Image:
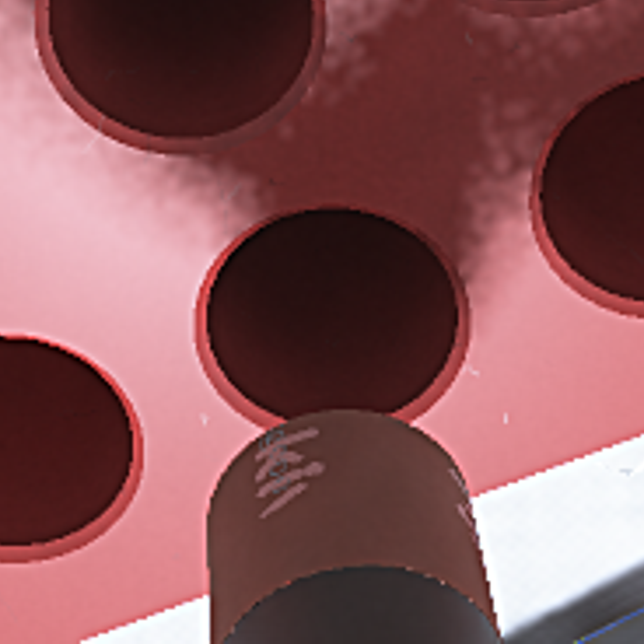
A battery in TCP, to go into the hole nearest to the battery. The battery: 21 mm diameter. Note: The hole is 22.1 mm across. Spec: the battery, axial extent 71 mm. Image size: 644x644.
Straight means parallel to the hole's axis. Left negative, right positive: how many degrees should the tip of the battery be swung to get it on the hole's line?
3°

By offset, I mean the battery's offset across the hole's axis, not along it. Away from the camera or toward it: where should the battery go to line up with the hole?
Toward it
